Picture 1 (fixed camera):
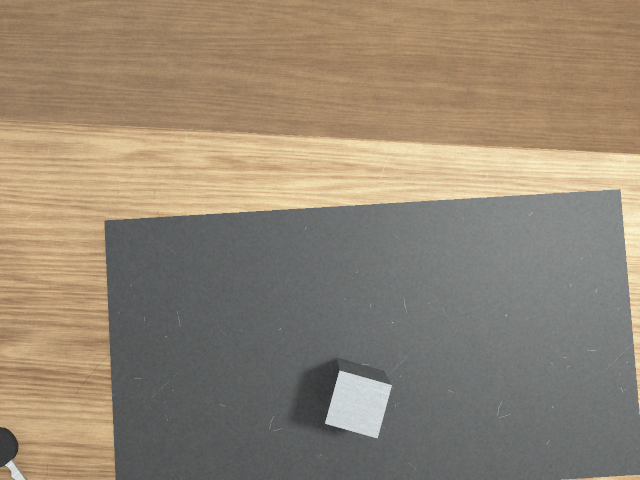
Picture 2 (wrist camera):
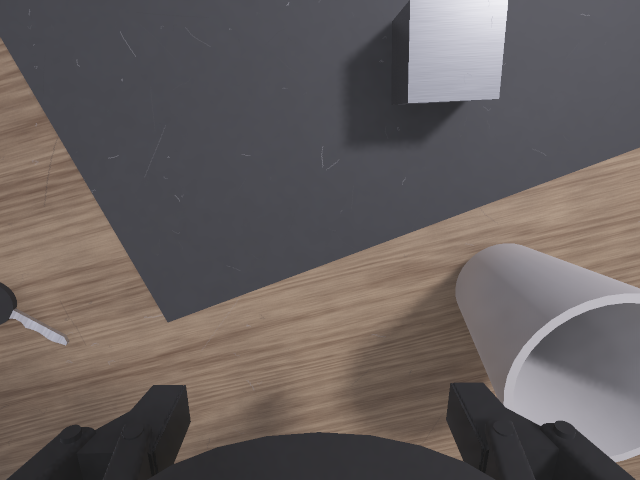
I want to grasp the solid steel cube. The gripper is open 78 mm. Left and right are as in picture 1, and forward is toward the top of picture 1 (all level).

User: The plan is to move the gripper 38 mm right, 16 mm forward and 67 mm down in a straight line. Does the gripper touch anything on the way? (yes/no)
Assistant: yes
